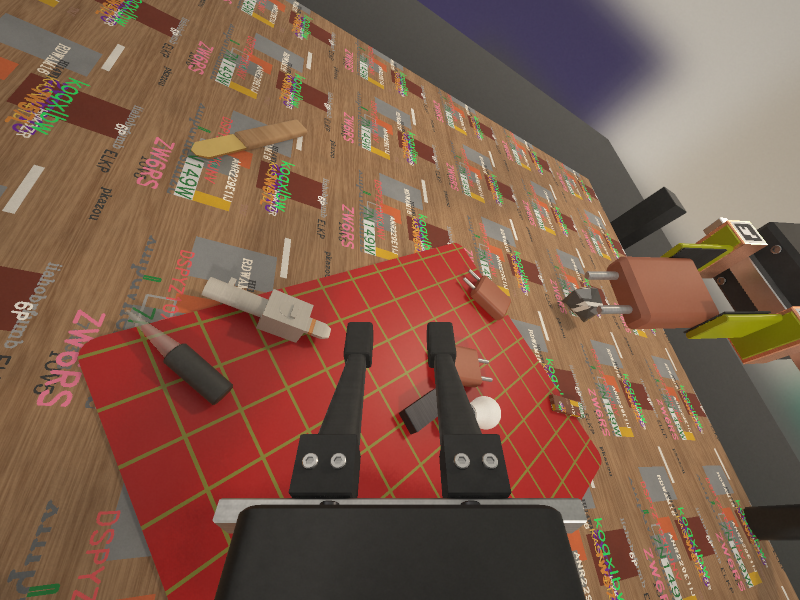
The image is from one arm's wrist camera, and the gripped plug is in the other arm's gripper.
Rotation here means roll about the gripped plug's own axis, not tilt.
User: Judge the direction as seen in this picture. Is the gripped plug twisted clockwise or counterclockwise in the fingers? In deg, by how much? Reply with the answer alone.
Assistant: Clockwise, 5.0°
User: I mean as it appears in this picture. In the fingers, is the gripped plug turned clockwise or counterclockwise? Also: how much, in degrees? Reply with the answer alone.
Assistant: Clockwise, 5.0°
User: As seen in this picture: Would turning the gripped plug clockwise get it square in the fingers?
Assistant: No
